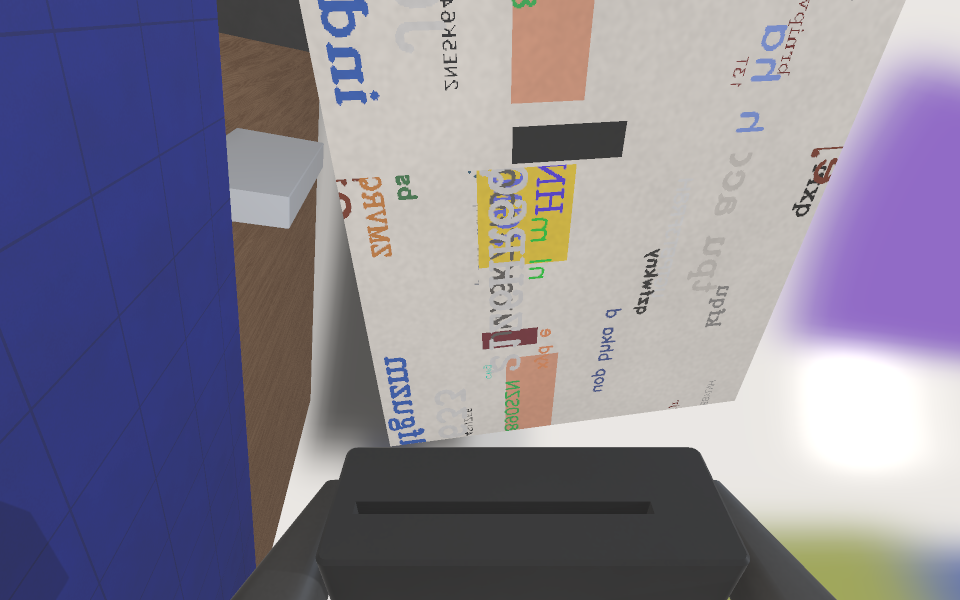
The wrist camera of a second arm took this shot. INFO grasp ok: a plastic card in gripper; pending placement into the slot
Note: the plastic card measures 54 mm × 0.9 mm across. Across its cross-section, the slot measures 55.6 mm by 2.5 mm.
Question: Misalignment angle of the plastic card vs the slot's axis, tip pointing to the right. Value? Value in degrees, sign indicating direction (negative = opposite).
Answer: 0
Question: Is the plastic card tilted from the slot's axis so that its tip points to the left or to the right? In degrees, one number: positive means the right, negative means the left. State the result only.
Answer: 0
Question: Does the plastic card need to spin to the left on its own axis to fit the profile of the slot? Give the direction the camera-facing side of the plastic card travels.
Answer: yes
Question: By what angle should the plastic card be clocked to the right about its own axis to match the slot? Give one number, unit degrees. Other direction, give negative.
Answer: -9
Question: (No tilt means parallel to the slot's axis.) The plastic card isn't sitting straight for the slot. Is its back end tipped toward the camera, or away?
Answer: Toward
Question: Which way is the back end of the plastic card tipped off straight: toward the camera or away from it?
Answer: The back end is tipped toward the camera.
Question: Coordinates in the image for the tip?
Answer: [569, 421]
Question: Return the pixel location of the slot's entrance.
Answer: [503, 507]
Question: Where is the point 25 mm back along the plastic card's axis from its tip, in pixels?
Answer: [587, 284]
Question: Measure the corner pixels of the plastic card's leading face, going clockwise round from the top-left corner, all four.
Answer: [400, 441], [723, 398], [726, 402], [400, 446]
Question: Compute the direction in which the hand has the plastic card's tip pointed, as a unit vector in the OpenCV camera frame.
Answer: [0.01, 0.82, 0.57]
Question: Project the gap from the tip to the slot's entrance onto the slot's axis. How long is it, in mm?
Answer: 25.4 mm
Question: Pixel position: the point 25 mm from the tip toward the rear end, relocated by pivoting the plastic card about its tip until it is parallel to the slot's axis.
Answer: [589, 280]
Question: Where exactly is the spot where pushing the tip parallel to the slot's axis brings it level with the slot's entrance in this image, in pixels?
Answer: [555, 517]
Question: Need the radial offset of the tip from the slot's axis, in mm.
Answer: 9.6
